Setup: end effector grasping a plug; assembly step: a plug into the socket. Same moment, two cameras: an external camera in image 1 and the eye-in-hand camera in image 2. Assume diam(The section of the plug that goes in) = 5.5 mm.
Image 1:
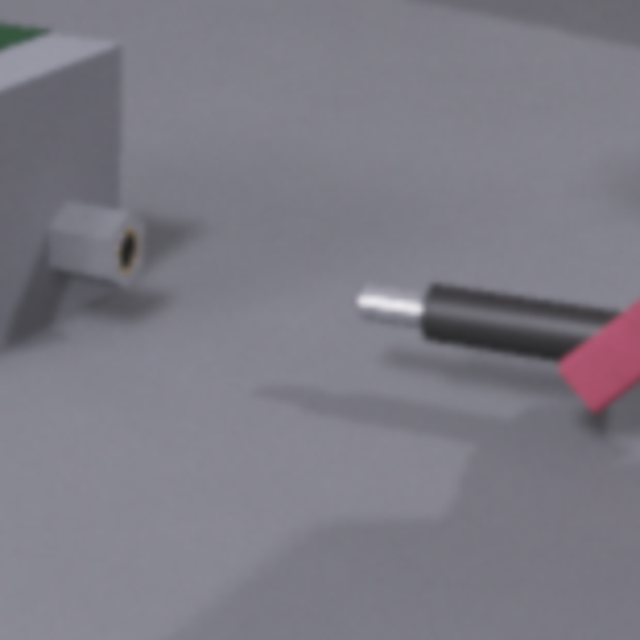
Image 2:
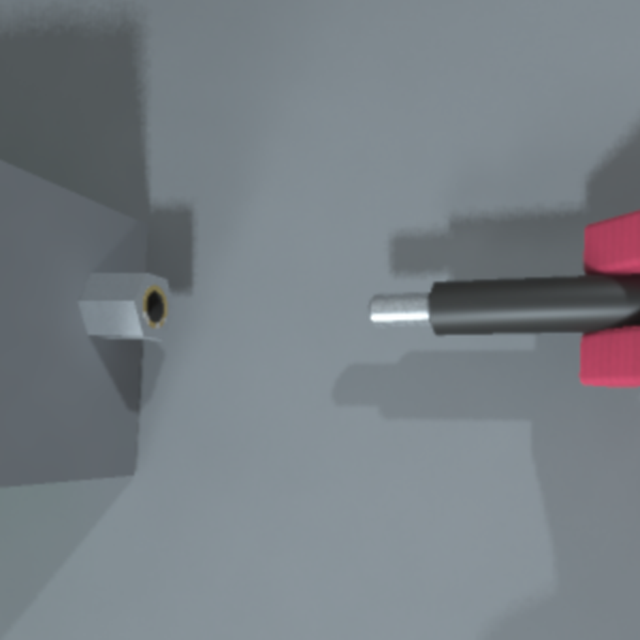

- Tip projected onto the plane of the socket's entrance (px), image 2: (159, 309)
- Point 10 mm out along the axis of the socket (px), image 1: (184, 260)
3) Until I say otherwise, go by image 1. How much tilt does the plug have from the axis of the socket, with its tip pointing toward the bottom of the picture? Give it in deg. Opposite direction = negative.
+1
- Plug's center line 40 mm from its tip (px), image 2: (620, 302)
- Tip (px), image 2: (371, 310)
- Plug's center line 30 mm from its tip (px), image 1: (557, 332)
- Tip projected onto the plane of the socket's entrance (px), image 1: (126, 259)
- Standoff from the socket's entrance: 39.6 mm
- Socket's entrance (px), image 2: (155, 306)
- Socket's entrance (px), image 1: (127, 250)
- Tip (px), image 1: (360, 301)
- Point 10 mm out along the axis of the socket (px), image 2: (206, 307)
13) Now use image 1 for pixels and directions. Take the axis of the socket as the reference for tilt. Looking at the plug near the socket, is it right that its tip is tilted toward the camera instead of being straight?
Yes
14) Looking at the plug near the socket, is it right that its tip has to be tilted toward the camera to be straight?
No
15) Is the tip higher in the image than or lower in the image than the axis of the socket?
Lower
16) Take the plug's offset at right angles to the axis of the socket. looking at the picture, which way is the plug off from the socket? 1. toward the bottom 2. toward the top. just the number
1
